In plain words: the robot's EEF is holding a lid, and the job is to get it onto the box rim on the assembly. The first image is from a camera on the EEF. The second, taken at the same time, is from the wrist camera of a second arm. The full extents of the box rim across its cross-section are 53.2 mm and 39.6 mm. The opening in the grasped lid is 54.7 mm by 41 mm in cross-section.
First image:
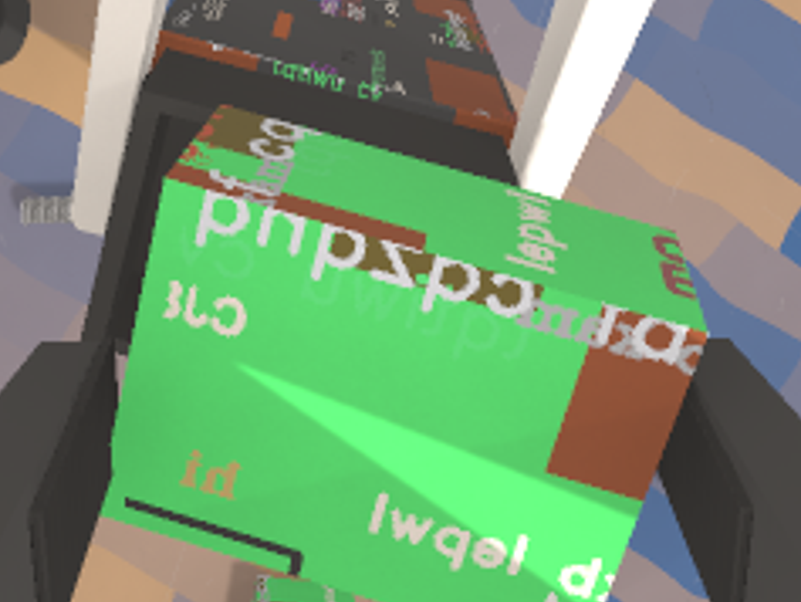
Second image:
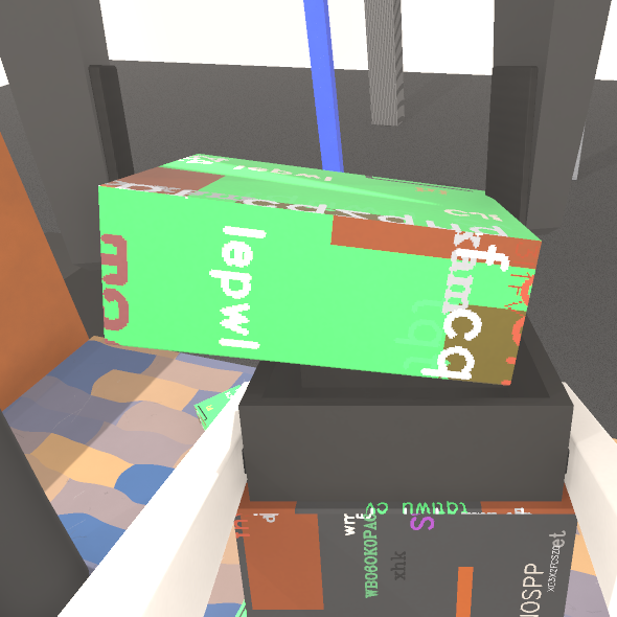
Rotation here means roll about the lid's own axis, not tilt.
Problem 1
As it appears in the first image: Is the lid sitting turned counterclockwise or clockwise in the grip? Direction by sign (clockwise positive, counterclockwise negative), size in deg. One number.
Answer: 14
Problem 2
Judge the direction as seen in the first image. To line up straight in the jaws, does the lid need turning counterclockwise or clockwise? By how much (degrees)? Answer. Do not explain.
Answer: 14 degrees counterclockwise
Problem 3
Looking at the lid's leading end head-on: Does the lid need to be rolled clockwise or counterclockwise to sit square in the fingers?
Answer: Clockwise
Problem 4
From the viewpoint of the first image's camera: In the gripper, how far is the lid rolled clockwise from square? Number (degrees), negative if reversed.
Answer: 14
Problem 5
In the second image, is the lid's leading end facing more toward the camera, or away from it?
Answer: Away
